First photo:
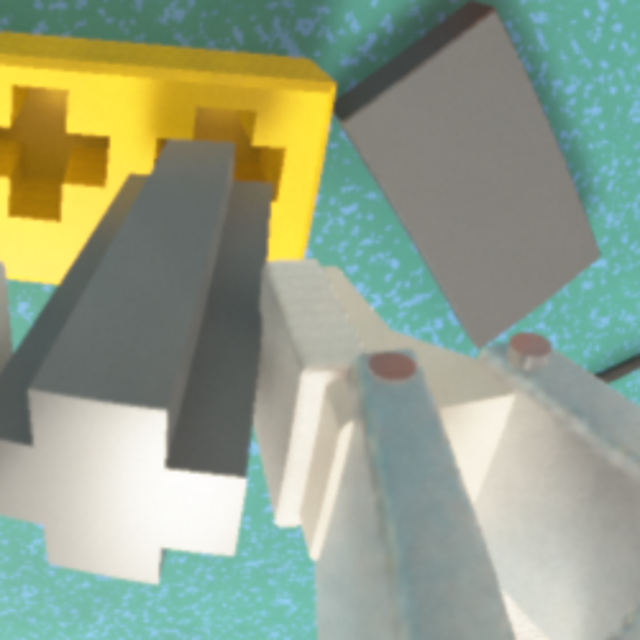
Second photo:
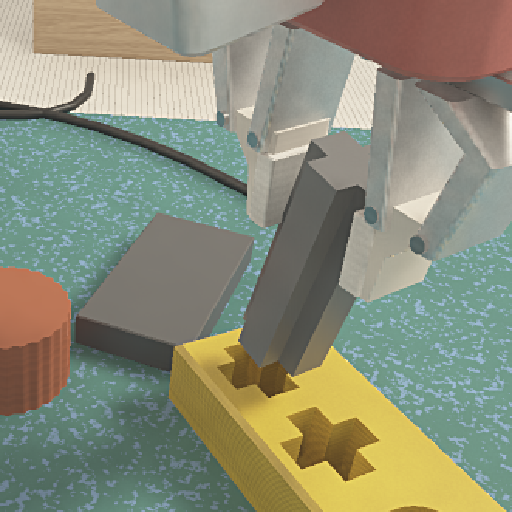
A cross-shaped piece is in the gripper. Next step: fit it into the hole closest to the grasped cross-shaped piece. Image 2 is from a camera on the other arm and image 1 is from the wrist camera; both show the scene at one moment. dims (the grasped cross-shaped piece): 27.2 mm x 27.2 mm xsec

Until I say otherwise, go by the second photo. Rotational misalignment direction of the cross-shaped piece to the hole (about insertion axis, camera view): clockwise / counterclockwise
counterclockwise
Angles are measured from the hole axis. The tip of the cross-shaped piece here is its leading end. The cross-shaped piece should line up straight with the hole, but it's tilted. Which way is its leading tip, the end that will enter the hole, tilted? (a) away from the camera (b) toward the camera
a
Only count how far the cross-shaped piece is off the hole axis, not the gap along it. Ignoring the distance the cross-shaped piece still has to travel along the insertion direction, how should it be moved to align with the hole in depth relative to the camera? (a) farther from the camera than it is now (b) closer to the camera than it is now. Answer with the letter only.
a
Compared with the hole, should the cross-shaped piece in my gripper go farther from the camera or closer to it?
It should go farther from the camera.
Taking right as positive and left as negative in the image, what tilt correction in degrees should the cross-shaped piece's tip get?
8.1°
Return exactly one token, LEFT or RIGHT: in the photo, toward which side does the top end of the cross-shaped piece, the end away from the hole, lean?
RIGHT
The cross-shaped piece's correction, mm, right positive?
-5.0 mm
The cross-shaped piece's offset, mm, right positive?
5.0 mm
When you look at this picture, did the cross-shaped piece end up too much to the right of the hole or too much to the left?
right
